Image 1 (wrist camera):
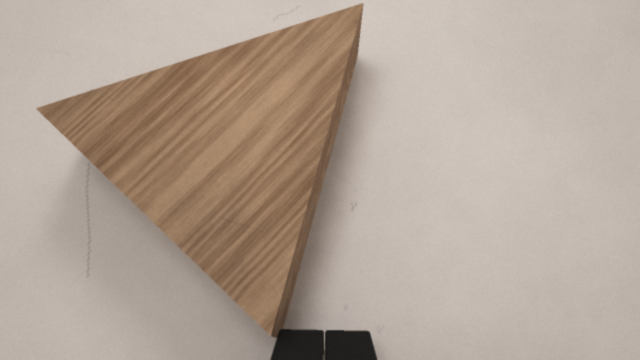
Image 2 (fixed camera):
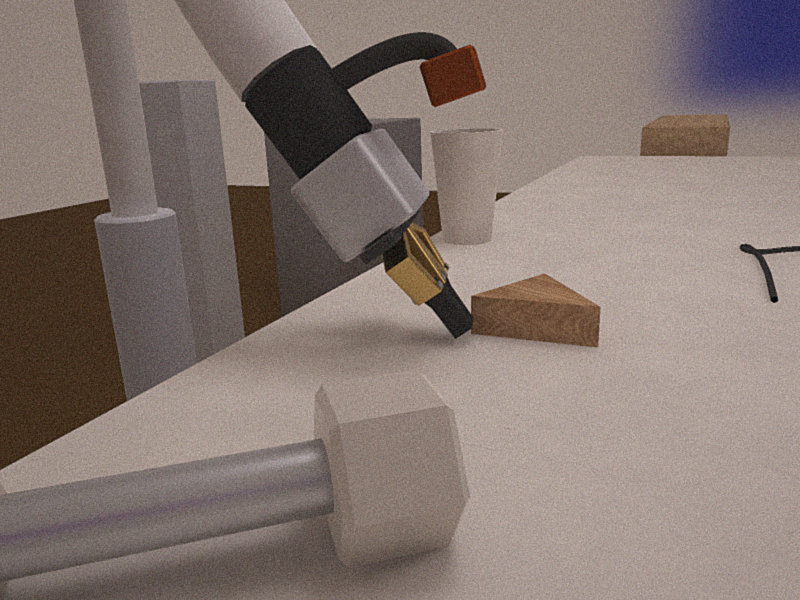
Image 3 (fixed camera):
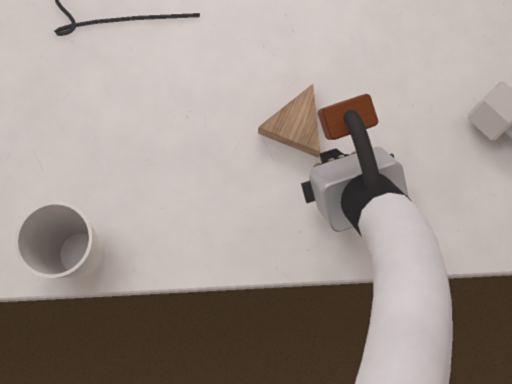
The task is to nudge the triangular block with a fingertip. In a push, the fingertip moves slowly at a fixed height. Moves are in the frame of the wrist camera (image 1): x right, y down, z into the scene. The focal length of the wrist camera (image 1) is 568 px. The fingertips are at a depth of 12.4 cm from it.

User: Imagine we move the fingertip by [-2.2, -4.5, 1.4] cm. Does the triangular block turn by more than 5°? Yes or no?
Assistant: Yes
